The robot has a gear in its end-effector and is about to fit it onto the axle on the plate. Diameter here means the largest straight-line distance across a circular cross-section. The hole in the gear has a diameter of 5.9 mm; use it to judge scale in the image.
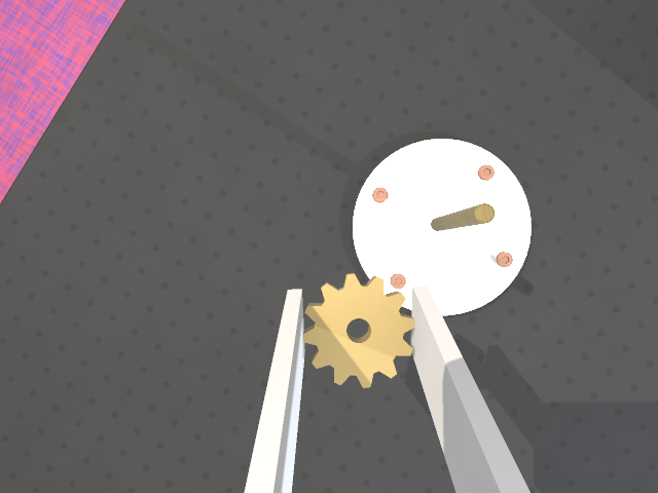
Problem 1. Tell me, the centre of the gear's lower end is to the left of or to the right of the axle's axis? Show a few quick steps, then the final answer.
Leading end at (357, 326), axle at (485, 213)
Gap along the axis ≈ 3.7 mm
Pushed straight on, it lands at (356, 323)
Its miss has a component of 128.3 px left
Scale that way ≈ 3.85 px/mm
Offset = 128.3 / 3.85 = 33.3 mm
=> left
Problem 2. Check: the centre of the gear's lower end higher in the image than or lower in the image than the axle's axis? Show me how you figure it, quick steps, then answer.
Leading end at (357, 326), axle at (485, 213)
Gap along the axis ≈ 3.7 mm
Pushed straight on, it lands at (356, 323)
Its miss has a component of 110.7 px toward the bottom of the picture
Scale that way ≈ 3.82 px/mm
Offset = 110.7 / 3.82 = 29.0 mm
=> lower
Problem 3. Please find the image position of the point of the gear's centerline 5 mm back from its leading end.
(358, 329)
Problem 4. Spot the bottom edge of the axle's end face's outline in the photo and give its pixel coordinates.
(485, 221)
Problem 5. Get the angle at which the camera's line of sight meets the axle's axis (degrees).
17
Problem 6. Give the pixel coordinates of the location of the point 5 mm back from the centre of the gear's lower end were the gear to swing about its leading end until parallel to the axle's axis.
(357, 329)
